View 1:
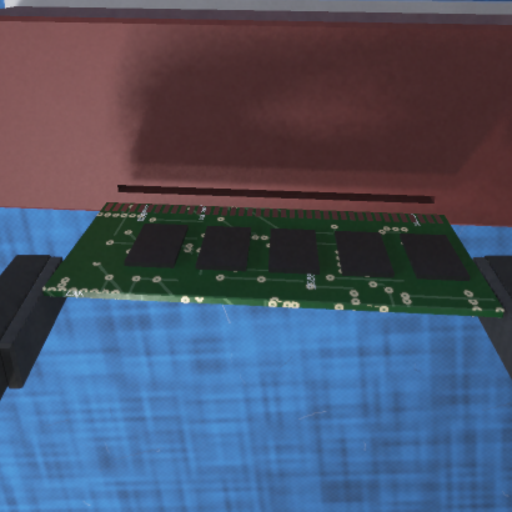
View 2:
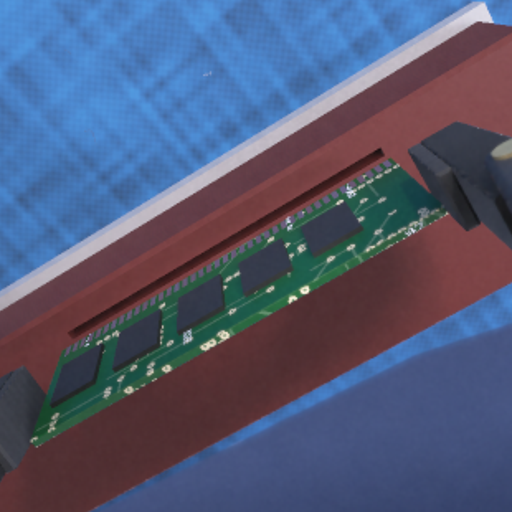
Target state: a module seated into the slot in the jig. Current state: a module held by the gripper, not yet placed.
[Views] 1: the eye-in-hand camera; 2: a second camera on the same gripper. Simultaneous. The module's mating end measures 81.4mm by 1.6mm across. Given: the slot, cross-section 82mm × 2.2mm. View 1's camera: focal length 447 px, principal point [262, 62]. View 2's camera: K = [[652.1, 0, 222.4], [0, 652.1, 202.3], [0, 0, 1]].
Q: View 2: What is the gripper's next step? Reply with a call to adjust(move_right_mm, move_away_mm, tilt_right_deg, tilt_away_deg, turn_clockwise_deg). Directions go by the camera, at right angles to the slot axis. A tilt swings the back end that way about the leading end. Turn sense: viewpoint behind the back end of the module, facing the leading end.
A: adjust(0.0, 0.2, 0, 0, 0)
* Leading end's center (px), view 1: [272, 210]
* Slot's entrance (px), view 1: [273, 194]
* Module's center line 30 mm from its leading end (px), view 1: [267, 303]
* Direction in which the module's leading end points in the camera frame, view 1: [0.05, -0.22, 0.97]
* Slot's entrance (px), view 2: [220, 247]
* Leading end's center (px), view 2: [221, 260]
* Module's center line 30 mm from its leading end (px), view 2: [229, 333]
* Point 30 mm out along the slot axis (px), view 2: [226, 311]
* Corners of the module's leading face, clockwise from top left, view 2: [69, 345], [382, 162], [385, 168], [73, 351]
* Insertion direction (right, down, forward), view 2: [-0.04, -0.32, 0.95]
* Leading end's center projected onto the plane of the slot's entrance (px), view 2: [220, 246]
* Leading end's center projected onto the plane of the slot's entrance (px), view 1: [273, 194]
